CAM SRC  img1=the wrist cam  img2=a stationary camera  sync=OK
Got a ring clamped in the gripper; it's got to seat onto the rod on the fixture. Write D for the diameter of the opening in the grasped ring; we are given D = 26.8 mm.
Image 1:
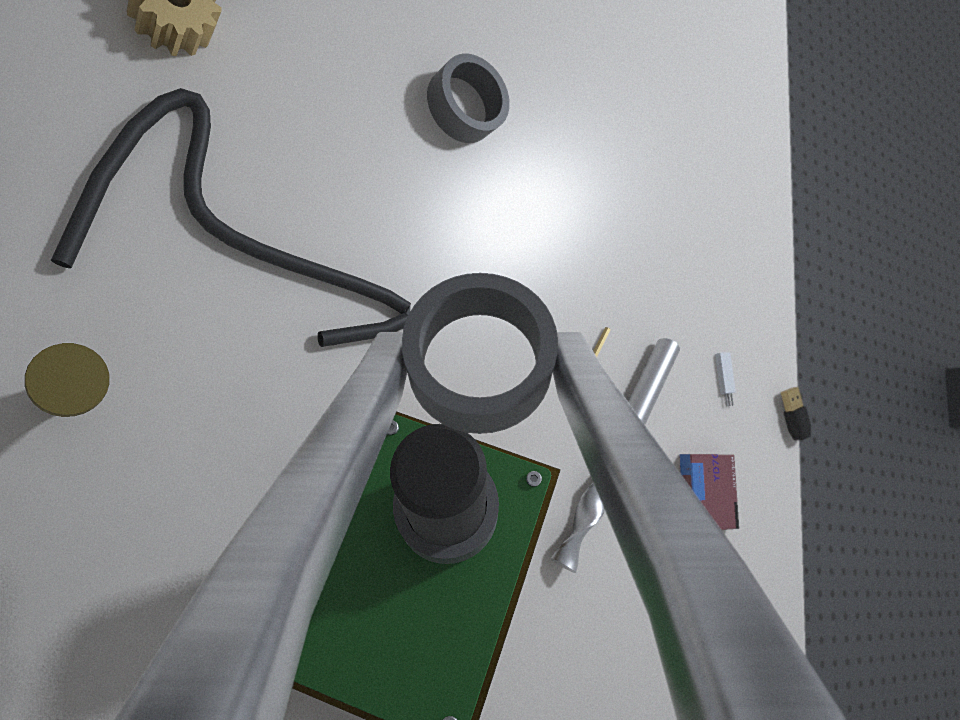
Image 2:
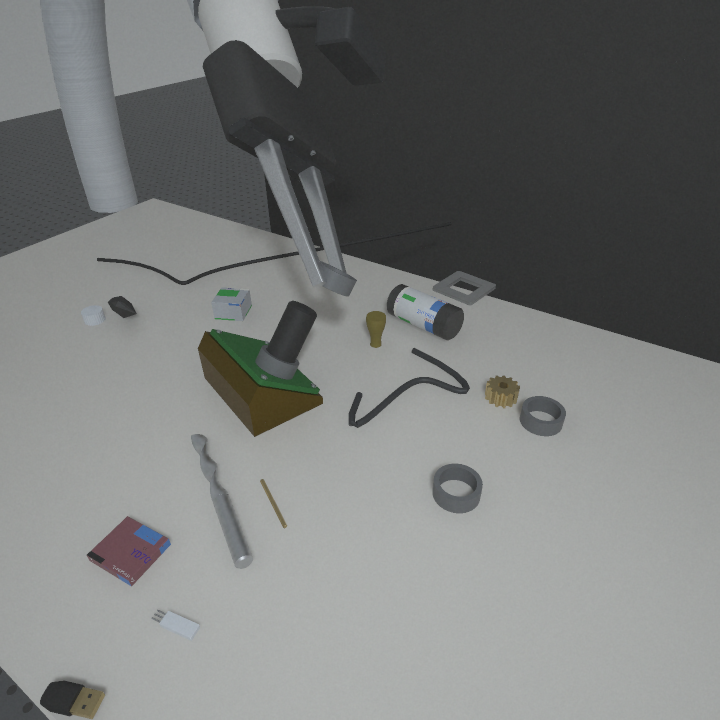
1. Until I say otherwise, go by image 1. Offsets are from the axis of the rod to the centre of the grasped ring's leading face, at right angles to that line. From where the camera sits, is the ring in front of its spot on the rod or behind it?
behind

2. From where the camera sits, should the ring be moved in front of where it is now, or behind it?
in front

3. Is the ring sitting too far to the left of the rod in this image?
No

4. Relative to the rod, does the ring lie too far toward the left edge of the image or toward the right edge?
It lies too far toward the right edge.

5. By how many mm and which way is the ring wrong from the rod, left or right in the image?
12.9 mm right
